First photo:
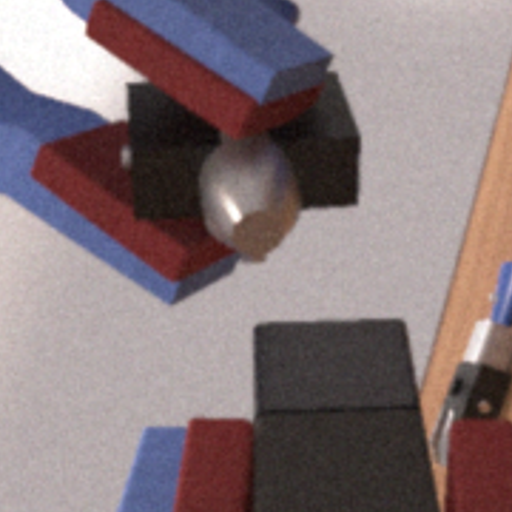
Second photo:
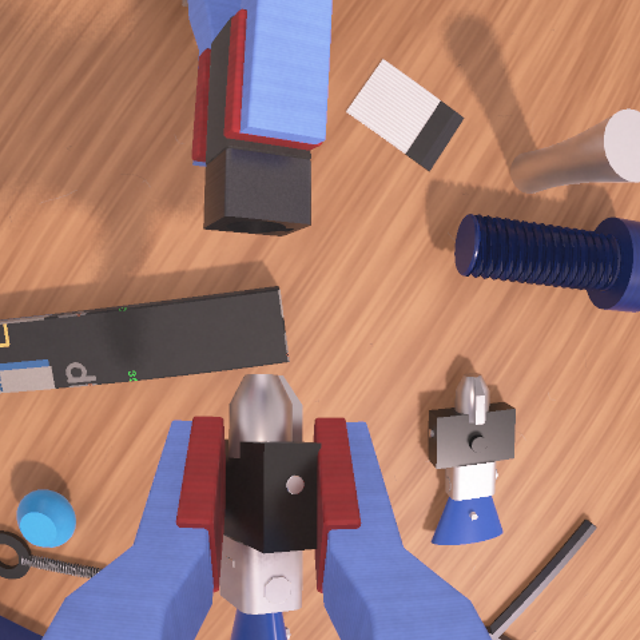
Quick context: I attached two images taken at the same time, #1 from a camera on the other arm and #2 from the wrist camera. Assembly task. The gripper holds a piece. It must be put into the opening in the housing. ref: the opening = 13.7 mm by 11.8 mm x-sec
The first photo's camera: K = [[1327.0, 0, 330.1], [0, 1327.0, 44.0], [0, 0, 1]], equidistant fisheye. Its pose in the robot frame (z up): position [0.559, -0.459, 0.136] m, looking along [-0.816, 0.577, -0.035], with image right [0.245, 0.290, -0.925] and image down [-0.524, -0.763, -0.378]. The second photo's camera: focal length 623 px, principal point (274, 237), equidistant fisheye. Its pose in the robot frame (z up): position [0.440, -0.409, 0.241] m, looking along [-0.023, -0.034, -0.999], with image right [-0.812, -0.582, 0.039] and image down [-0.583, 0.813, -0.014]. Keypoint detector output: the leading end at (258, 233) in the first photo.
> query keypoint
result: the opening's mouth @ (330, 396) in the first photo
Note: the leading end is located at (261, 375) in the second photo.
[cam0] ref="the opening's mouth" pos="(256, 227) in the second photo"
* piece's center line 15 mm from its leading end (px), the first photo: (244, 166)
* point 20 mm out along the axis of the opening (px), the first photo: (320, 283)
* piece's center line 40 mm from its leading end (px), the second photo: (259, 590)
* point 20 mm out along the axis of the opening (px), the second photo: (254, 328)
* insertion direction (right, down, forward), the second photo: [0.01, -0.98, 0.18]
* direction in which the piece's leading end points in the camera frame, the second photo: [0.01, -0.96, 0.29]
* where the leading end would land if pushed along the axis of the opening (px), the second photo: (263, 220)
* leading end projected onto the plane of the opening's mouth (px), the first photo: (260, 388)
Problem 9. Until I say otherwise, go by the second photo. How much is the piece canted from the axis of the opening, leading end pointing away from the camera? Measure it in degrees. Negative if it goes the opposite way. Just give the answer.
6.7
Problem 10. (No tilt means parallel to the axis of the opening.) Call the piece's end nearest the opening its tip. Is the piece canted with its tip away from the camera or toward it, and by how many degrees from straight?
Tip away from the camera, 6.7°
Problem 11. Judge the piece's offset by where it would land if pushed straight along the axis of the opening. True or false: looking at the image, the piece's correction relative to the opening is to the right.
False
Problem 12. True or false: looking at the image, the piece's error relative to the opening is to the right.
True
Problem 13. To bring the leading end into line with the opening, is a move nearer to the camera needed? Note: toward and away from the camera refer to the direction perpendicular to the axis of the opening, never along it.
no
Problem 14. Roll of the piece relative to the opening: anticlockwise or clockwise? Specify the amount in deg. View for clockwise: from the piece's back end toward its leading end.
anticlockwise, 0.9 degrees
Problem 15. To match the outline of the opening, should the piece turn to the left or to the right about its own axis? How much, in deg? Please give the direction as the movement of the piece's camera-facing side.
right, 0.9 degrees
